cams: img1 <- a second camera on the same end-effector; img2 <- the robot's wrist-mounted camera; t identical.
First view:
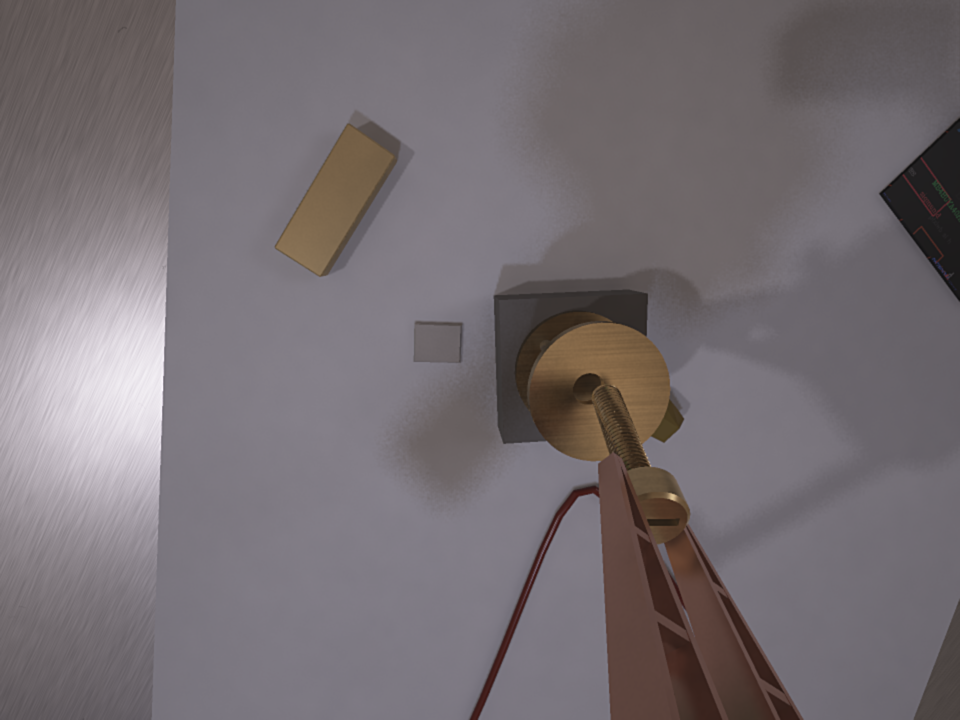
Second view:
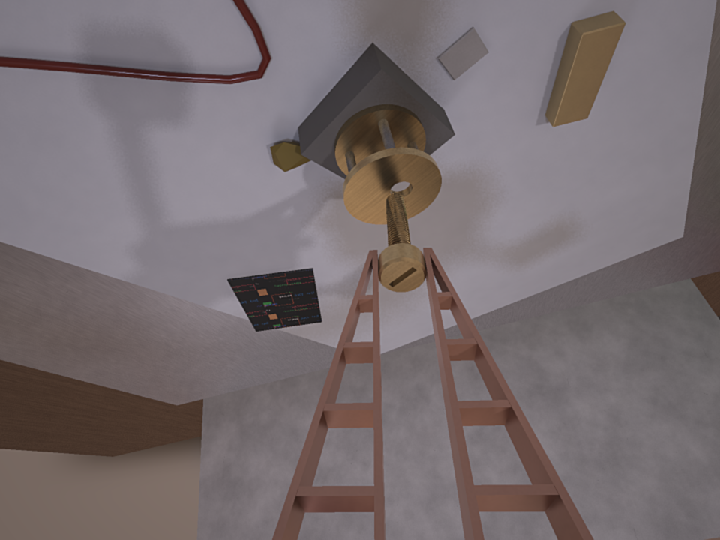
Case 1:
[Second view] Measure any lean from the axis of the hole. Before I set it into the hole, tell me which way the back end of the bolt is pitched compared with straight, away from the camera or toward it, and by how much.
Toward the camera by 18.4°

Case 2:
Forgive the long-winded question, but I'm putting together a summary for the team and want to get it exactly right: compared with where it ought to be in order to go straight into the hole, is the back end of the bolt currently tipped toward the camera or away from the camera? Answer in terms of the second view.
Toward

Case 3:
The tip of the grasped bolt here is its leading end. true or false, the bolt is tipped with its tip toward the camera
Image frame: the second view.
false

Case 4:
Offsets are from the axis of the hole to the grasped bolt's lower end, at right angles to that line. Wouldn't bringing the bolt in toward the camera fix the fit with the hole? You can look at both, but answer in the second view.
Yes

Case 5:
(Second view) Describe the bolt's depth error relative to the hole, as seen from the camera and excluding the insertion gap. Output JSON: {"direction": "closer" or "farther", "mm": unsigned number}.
{"direction": "farther", "mm": 1.3}

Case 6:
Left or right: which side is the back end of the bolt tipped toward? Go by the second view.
Left

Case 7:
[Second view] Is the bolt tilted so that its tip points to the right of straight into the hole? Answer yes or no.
yes

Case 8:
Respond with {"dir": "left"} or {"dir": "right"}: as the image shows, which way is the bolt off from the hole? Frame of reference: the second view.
{"dir": "left"}

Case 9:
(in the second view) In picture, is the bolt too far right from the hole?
No

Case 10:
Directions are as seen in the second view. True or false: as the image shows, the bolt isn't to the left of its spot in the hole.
False
